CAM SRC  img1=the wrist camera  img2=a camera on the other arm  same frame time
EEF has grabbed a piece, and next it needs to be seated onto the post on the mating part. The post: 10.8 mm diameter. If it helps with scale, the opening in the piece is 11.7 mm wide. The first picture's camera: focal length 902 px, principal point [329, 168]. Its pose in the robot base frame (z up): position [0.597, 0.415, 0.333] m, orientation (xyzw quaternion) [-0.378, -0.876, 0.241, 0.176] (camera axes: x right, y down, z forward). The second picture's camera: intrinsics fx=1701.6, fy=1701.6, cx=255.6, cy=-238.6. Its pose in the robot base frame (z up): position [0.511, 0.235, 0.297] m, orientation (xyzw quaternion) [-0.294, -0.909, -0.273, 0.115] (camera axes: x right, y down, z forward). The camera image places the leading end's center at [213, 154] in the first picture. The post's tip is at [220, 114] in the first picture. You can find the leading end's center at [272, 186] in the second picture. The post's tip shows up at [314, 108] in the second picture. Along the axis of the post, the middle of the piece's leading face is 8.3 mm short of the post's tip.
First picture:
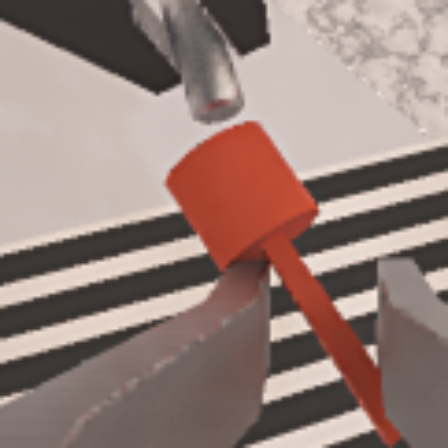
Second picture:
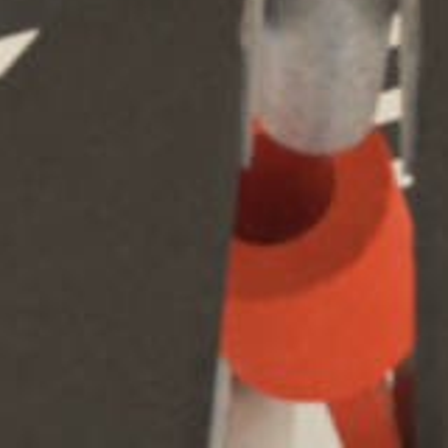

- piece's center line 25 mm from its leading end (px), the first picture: [284, 260]
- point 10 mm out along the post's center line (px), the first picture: [234, 160]
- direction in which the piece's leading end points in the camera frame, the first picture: [-0.56, -0.80, 0.21]
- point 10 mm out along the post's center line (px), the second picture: [304, 174]
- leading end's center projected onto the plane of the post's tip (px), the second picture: [278, 131]
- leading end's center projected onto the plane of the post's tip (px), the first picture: [201, 116]

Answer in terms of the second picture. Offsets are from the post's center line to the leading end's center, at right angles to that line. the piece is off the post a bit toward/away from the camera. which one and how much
toward, 2.9 mm

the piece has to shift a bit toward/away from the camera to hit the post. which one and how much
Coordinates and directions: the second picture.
away, 2.9 mm

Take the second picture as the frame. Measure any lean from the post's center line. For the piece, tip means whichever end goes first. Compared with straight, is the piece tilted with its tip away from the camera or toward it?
It's tilted with its tip toward the camera.

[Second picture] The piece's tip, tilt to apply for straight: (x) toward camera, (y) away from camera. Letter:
y
